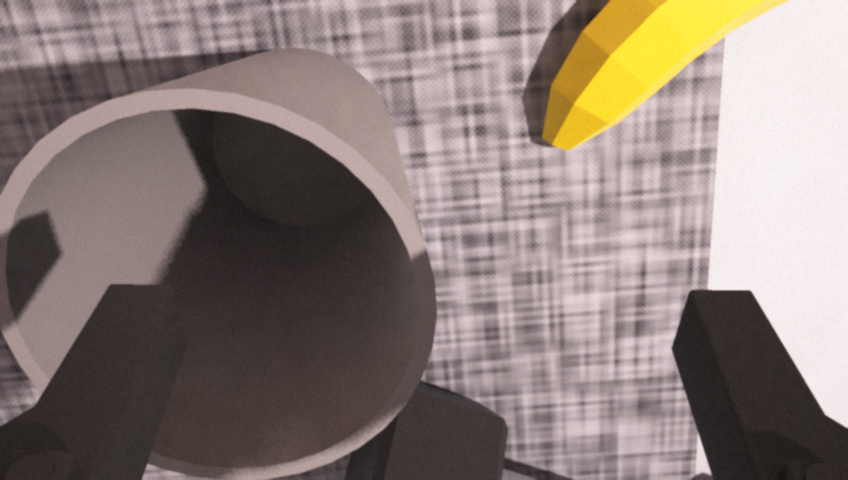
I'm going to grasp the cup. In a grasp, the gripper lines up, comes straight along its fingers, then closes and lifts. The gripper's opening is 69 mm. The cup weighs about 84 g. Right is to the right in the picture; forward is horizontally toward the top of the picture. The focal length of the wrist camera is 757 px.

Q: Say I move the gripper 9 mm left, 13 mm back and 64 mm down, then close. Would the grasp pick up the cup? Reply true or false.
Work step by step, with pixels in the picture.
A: Open fingertips: [232, 217] and [543, 220]
Their height above the table: 79 mm
Way in: clear.
The fingers overlap it by 28 mm from their tips.
Width at the pads: 7 mm
Once gripped, the pads press on it head-on.
Weight: about 84 g
Center of mass: [269, 202]
The pads can hold that.
Answer: true

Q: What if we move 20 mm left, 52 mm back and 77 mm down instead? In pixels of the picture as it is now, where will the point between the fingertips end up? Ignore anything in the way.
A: [352, 336]

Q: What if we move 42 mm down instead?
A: [430, 203]

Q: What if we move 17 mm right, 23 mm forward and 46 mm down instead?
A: [526, 77]

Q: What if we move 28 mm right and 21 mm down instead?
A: [601, 251]
